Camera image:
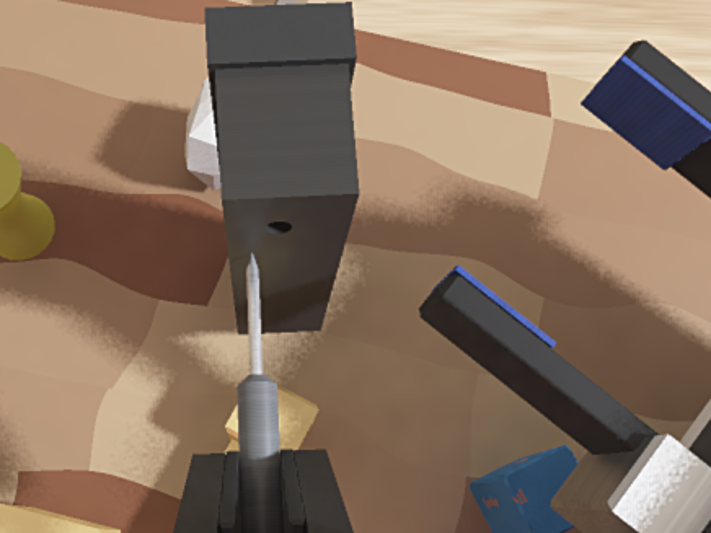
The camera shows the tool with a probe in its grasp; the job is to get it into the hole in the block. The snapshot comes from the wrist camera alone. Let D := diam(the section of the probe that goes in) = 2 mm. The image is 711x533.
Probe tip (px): [251, 253]
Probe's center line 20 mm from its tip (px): [256, 372]
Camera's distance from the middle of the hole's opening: 10.2 cm
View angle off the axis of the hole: 63 degrees
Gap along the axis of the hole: 0.0002 m
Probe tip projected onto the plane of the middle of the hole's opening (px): [251, 252]
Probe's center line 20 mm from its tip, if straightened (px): [258, 371]
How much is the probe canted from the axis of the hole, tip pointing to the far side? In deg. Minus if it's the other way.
0
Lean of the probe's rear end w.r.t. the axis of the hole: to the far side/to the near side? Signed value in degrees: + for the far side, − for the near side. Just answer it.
0
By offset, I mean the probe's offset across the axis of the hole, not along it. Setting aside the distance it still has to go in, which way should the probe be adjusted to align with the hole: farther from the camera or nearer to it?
Nearer
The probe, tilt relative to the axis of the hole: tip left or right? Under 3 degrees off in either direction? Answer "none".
none
